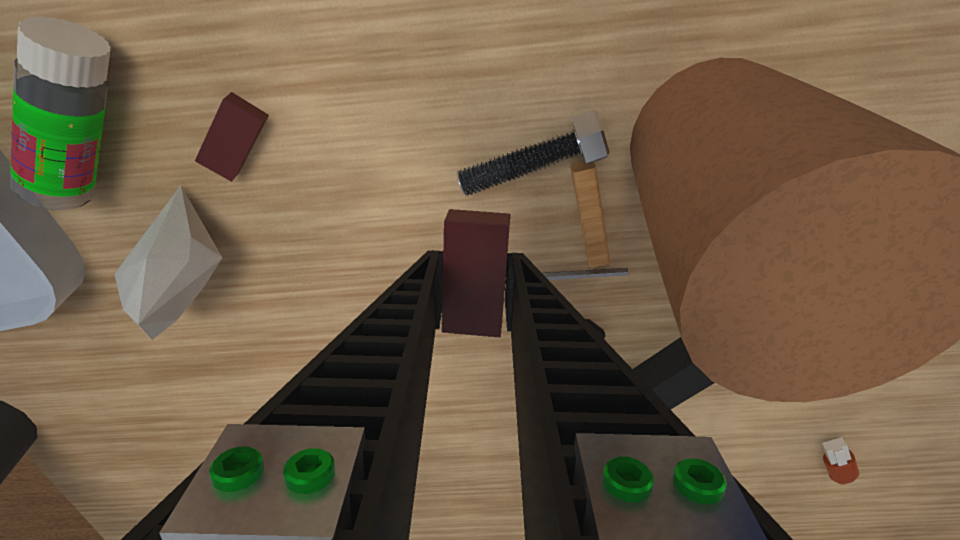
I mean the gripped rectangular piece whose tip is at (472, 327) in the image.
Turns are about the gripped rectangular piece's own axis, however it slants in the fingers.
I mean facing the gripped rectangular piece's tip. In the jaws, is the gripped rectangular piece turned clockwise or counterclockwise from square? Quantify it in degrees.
Counterclockwise, 4.6°
